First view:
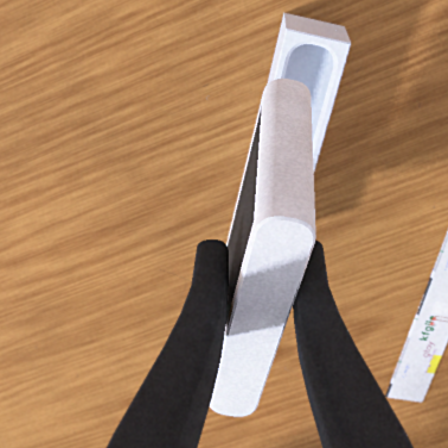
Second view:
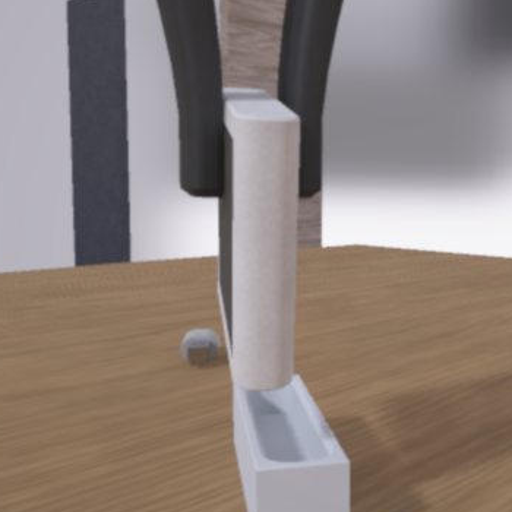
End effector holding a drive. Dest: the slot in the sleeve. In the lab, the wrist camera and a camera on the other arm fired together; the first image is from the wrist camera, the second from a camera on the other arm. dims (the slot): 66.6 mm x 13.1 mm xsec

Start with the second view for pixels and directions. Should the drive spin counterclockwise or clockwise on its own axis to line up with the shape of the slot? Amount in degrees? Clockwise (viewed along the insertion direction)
0°
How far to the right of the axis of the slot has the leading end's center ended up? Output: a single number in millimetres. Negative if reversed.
-7
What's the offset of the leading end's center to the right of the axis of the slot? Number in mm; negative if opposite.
-7
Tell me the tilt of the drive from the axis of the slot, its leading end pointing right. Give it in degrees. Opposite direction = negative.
-1
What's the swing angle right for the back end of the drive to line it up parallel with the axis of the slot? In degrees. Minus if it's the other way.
-1
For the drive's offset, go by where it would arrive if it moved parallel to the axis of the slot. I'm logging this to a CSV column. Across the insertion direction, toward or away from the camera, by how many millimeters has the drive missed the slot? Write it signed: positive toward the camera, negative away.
2
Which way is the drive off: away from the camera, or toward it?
toward
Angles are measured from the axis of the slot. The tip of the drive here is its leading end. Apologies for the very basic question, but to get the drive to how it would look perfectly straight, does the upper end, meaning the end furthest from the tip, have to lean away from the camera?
Yes
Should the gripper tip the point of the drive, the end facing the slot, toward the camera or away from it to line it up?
Toward the camera
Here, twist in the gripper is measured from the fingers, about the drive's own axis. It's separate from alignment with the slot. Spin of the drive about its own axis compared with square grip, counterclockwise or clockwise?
Clockwise
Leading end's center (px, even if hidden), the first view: (263, 181)
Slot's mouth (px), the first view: (288, 152)
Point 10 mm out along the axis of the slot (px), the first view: (289, 166)
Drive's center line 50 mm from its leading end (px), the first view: (256, 316)
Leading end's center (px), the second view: (250, 331)
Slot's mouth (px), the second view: (281, 412)
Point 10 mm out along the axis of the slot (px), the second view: (281, 372)
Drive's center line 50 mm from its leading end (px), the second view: (253, 120)
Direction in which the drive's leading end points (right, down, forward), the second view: [-0.07, 0.96, 0.28]
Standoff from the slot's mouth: 21 mm
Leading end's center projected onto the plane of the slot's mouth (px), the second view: (251, 416)
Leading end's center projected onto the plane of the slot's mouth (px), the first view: (263, 150)
